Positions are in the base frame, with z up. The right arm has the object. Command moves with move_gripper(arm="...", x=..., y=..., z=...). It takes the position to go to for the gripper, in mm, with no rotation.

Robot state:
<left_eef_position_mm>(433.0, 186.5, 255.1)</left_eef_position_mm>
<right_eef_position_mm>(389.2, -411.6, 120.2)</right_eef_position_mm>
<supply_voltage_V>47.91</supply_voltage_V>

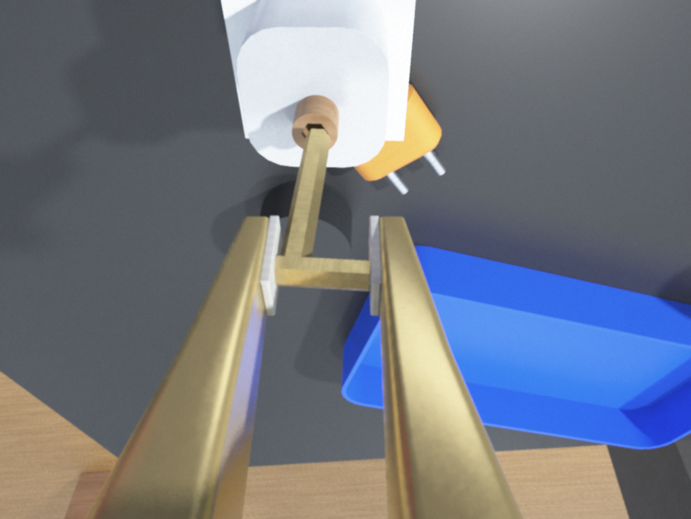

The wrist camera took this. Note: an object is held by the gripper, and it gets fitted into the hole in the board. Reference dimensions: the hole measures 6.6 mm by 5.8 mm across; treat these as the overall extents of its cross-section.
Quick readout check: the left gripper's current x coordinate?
433.0

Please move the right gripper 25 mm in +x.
move_gripper(arm="right", x=414.2, y=-411.6, z=120.2)
